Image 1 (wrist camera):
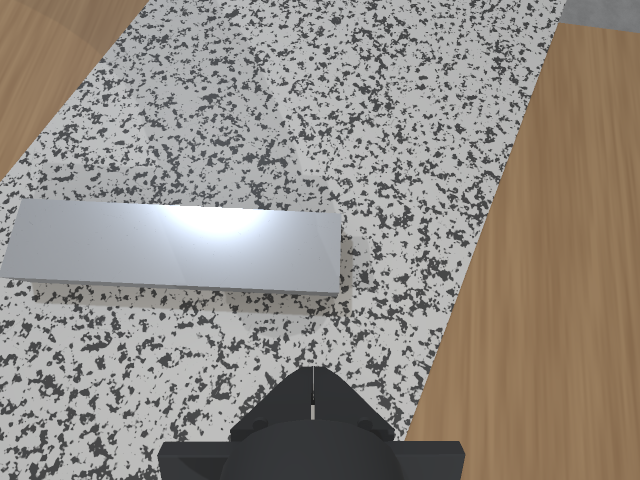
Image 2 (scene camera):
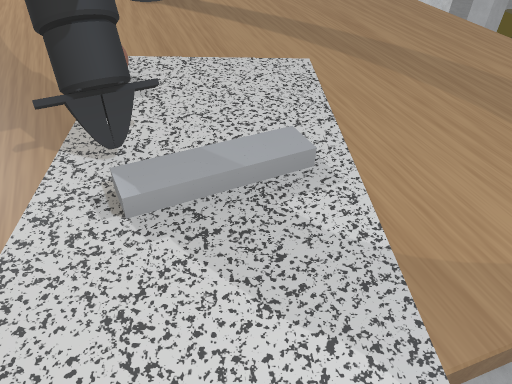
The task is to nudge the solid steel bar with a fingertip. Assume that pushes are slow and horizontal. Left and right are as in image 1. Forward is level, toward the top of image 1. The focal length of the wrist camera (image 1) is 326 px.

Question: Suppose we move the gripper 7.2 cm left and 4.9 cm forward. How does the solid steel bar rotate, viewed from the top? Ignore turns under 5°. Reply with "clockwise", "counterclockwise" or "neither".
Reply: neither
